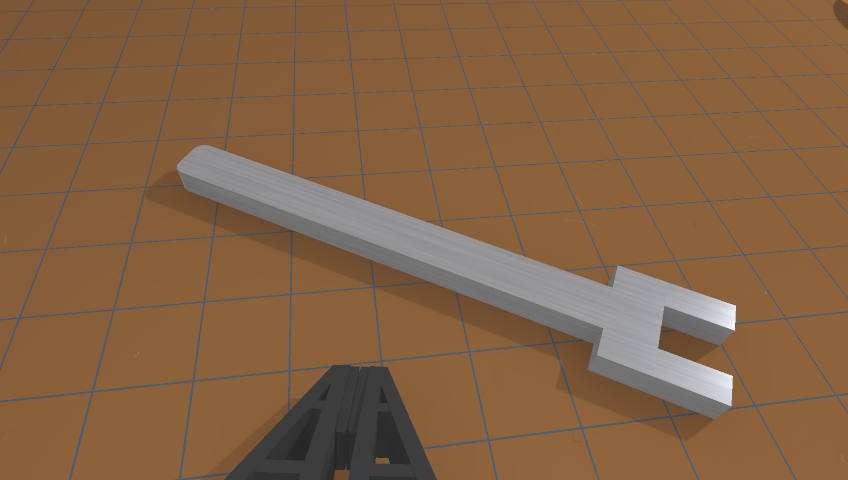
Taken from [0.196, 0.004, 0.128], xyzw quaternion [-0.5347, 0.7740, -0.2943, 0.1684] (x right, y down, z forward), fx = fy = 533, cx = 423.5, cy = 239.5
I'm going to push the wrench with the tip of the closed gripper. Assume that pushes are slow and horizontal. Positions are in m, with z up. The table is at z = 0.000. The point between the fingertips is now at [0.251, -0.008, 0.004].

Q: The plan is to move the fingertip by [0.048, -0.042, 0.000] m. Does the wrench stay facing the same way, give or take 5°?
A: No.

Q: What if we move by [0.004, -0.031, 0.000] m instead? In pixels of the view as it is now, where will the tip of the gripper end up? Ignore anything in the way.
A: [468, 329]

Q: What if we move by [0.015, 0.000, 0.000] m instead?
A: [342, 332]
